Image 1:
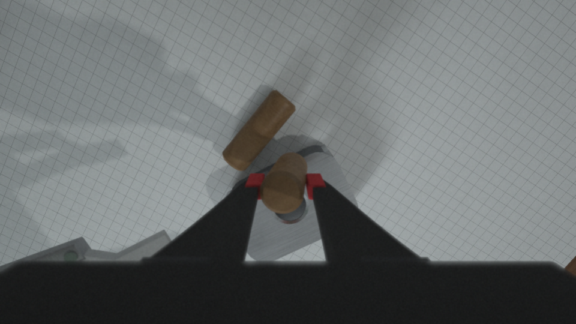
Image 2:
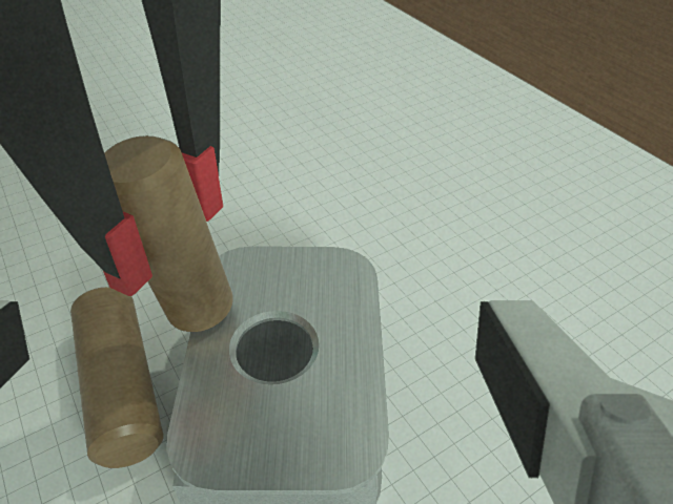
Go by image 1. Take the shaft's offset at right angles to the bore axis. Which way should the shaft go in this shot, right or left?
It should go left.
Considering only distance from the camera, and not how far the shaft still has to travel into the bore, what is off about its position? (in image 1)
It is too close to the camera
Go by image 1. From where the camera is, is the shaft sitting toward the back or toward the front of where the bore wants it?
front
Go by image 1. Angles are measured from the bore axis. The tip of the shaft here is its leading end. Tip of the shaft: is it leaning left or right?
Right.
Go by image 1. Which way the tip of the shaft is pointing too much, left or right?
It points too much to the right.
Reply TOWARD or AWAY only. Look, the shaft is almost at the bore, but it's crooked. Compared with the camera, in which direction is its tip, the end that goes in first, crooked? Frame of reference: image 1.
AWAY
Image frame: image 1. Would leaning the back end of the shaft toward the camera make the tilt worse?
Yes
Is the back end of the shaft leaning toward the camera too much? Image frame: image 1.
Yes
